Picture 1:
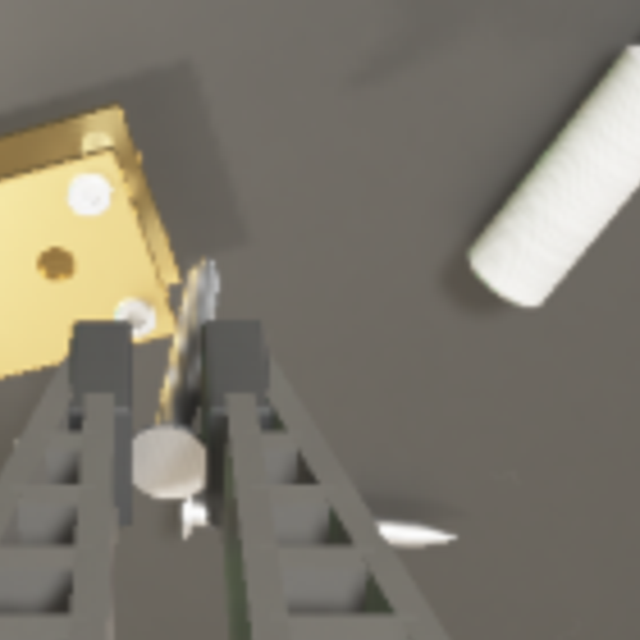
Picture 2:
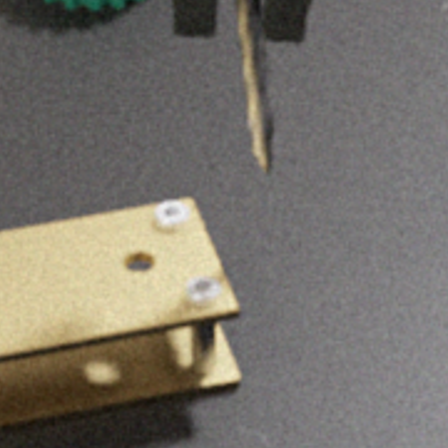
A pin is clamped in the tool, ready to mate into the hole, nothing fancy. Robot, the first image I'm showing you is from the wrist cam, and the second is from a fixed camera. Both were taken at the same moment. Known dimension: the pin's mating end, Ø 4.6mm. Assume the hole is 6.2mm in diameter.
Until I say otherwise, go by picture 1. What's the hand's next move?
Tilt the pin's back end 5 degrees right, pivoting on its tip. Move the pin 0.023 m left and 0.012 m away from the camera. Then slide it straight in.
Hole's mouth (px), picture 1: (56, 264)
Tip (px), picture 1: (208, 258)
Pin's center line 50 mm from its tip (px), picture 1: (167, 462)
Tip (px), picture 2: (267, 173)
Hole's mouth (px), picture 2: (139, 262)
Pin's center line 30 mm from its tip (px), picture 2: (252, 42)
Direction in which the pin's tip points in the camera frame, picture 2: [0.09, 0.84, 0.53]
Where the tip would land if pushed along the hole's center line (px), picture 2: (266, 232)
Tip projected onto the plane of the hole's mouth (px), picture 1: (208, 214)
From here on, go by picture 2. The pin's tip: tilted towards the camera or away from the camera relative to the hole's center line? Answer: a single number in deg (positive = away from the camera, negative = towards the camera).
0
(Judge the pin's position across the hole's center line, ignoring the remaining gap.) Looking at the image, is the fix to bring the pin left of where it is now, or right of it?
The fix is to bring it left.
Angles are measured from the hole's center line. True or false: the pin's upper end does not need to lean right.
false
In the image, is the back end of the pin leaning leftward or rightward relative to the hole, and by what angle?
Leftward, 5°
